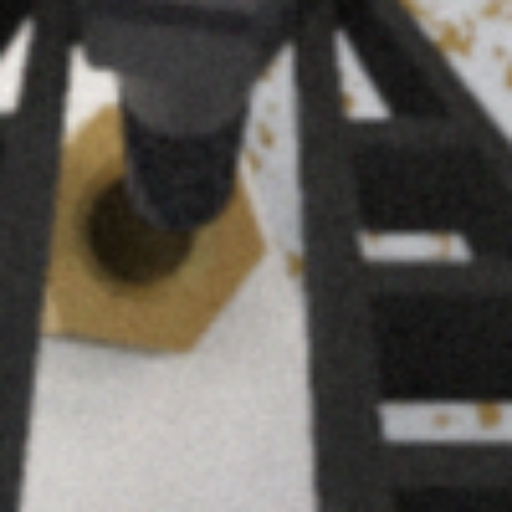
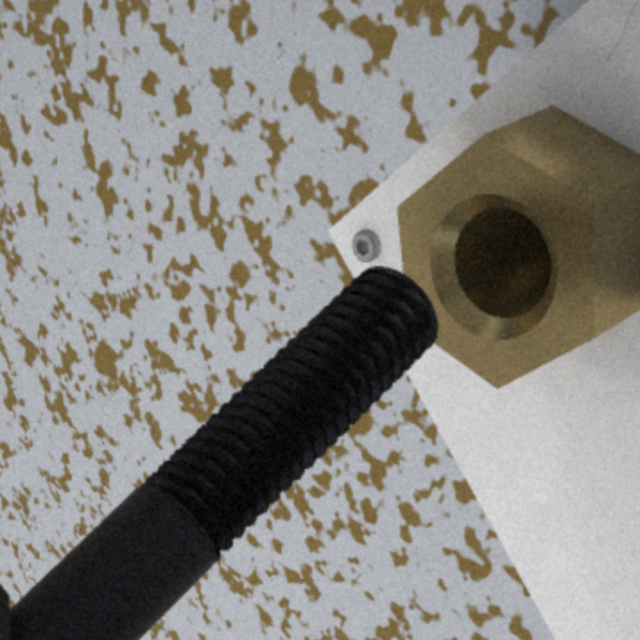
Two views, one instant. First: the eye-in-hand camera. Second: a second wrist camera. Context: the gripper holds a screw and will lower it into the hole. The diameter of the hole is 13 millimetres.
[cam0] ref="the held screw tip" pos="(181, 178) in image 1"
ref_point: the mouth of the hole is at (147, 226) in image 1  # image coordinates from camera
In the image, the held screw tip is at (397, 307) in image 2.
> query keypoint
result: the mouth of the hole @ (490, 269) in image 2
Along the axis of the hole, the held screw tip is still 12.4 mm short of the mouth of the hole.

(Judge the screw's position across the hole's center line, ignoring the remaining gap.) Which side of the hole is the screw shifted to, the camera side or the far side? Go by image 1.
The far side, 1.6 mm.

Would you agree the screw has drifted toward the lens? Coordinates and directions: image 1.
No
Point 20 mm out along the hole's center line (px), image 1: (202, 205)
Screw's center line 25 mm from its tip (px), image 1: (184, 112)

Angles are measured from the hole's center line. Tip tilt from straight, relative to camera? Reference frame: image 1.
13° away from the camera.

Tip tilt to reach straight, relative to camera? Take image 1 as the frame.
13° toward the camera.

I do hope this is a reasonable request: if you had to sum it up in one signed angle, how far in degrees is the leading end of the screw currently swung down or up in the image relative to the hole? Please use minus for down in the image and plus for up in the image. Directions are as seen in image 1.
-12°

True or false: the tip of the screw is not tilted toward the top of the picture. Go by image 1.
True
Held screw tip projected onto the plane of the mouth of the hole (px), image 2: (464, 273)
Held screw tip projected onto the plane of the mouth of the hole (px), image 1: (149, 192)
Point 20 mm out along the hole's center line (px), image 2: (379, 328)
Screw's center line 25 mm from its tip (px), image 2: (254, 448)

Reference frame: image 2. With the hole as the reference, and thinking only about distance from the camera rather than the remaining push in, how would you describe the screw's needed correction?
Closer to the camera

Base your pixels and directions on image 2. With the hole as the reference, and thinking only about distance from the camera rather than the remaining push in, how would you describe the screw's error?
Further from the camera than the target

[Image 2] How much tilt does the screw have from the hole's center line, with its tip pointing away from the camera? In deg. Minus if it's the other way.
-11
